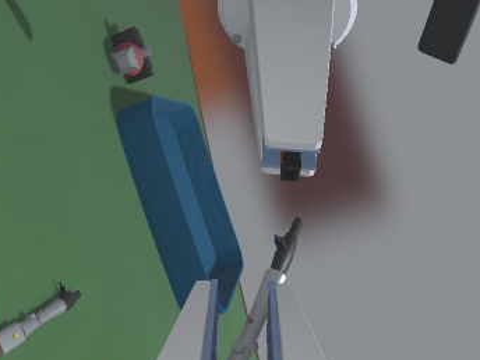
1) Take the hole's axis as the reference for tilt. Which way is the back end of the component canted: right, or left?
It's canted left.
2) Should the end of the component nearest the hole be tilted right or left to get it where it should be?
left
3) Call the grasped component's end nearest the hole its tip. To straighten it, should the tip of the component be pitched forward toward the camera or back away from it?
The tip should be pitched forward toward the camera.
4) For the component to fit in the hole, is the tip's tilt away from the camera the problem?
Yes
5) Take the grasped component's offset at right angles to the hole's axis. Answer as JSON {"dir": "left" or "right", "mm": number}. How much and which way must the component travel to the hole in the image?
{"dir": "left", "mm": 2.1}
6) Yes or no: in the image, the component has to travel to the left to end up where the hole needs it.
Yes
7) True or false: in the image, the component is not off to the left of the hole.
True
